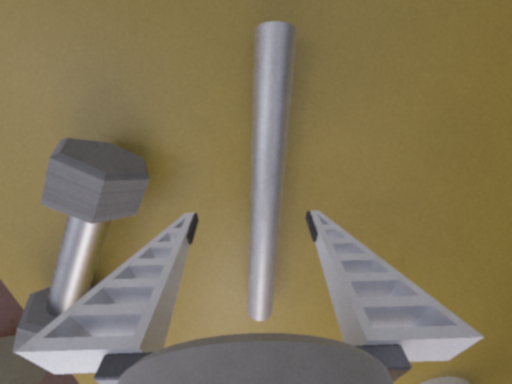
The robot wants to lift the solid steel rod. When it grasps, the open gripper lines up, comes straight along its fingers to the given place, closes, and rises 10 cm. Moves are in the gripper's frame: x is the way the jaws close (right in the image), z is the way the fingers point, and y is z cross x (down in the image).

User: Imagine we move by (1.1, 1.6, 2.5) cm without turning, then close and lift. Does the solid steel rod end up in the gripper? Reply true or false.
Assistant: false

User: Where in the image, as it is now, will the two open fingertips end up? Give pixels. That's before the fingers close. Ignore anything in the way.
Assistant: (224, 209) and (310, 207)

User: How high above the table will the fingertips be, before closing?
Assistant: 1.9 cm

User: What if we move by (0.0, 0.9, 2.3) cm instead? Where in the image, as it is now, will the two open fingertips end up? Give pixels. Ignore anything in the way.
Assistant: (207, 203) and (296, 201)

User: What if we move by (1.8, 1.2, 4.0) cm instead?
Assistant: (235, 193) and (315, 191)

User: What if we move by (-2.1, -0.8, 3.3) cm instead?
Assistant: (175, 175) and (265, 174)

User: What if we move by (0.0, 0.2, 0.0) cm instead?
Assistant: (198, 218) and (305, 216)
